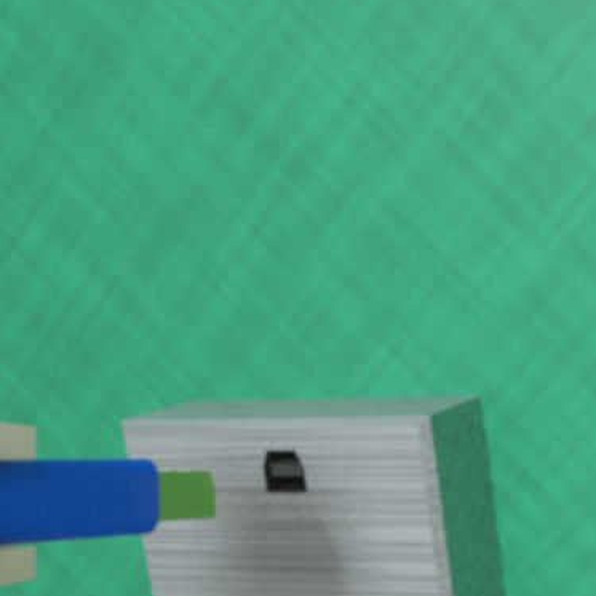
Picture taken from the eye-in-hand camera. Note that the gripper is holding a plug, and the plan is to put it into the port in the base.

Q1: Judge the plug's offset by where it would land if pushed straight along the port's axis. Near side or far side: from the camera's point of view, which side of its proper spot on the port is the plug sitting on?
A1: Near side

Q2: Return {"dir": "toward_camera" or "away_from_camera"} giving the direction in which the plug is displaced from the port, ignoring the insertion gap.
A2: {"dir": "toward_camera"}

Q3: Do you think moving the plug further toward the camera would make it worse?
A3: Yes

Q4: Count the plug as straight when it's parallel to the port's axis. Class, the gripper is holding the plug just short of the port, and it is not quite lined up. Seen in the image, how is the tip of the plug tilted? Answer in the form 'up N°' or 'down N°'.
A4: down 13°

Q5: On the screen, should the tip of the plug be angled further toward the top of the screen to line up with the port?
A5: Yes

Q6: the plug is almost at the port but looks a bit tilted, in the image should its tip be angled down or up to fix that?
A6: its tip should be angled up.

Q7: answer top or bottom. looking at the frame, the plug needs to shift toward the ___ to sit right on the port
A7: bottom

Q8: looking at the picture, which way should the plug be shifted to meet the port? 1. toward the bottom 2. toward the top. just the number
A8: 1

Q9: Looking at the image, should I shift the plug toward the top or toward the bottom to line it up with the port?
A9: Shift it toward the bottom of the image.
